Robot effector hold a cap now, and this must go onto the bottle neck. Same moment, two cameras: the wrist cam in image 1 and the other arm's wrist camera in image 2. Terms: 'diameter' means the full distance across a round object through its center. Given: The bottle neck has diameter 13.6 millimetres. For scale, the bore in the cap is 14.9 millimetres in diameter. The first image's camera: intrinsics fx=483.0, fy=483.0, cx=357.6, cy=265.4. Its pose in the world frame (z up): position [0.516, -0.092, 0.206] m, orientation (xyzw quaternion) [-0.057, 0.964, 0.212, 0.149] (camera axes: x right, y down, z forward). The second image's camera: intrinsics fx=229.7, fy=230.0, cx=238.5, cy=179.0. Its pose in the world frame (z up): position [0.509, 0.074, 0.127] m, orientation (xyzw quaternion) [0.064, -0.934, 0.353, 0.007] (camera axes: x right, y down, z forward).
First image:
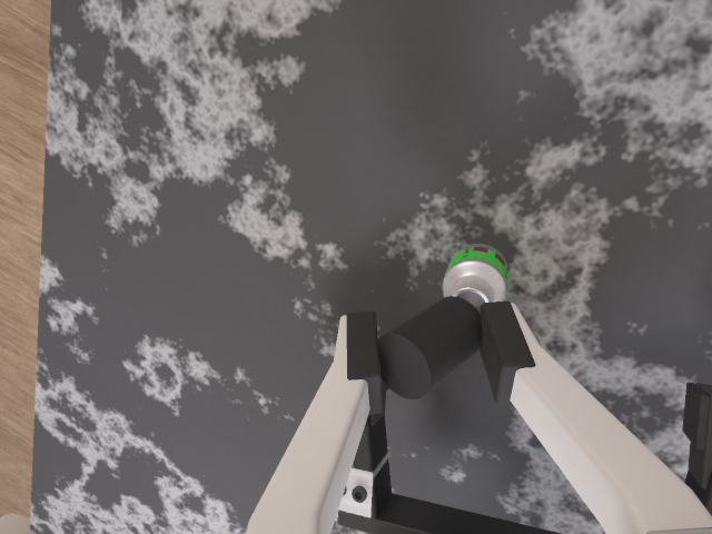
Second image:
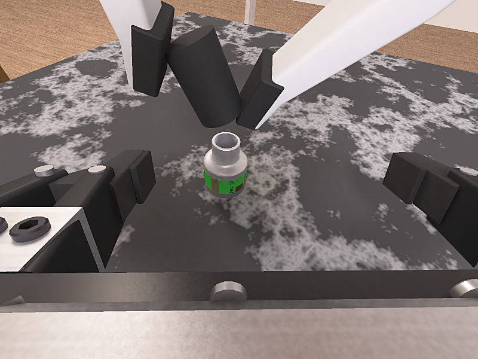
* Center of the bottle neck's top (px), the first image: [469, 306]
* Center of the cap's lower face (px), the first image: [458, 325]
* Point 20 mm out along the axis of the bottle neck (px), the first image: [462, 336]
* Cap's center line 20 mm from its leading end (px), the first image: [422, 351]
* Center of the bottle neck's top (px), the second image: [226, 140]
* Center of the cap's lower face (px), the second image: [222, 113]
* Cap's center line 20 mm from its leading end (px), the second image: [201, 68]
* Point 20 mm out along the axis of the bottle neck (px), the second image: [227, 102]
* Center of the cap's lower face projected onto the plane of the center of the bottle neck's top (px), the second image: [222, 139]
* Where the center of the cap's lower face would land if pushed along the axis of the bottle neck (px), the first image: [464, 304]
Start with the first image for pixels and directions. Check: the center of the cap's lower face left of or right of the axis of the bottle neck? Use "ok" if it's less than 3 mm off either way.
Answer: ok
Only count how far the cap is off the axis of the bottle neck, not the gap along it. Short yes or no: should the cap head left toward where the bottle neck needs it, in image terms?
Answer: No
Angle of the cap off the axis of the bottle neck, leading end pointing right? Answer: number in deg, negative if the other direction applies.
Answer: +24
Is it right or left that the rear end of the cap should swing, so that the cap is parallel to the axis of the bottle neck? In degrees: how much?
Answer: 24° right
